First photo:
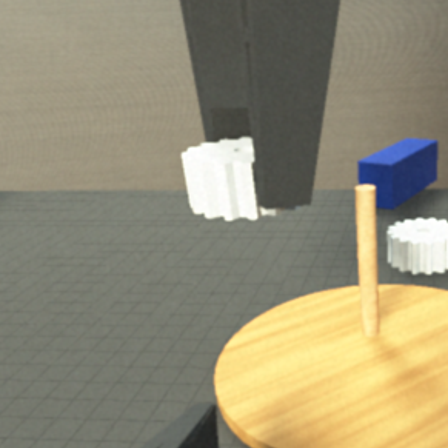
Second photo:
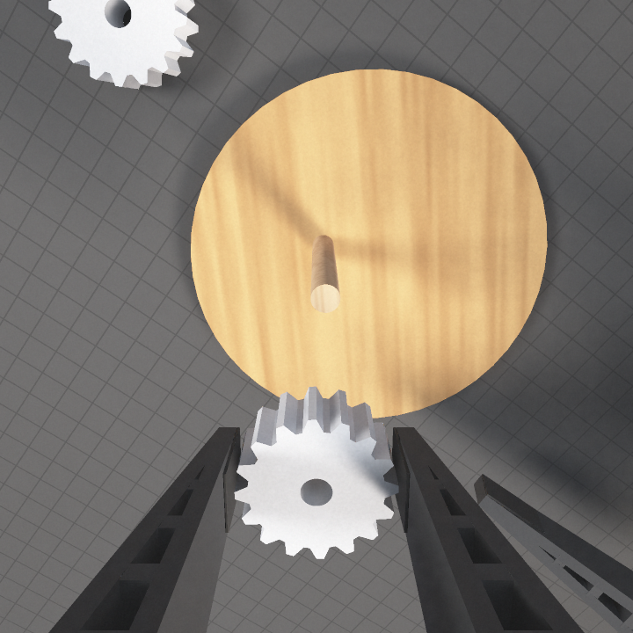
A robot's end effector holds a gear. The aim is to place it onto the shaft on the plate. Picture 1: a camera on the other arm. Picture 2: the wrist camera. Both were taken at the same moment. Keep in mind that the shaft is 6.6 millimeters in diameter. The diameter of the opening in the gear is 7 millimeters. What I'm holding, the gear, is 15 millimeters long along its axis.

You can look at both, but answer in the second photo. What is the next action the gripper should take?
Shift the gear 2.6 mm right and 38.1 mm toward the camera. Then push it straight on.
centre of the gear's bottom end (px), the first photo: [252, 200]
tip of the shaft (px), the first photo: [365, 187]
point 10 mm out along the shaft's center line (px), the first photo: [363, 157]
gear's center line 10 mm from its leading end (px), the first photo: [248, 167]
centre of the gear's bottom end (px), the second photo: [316, 453]
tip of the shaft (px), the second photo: [325, 298]
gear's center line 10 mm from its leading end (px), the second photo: [316, 477]
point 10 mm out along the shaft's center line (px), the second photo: [326, 313]
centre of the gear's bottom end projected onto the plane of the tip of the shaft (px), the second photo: [316, 447]
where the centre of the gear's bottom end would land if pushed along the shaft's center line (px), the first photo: [253, 207]
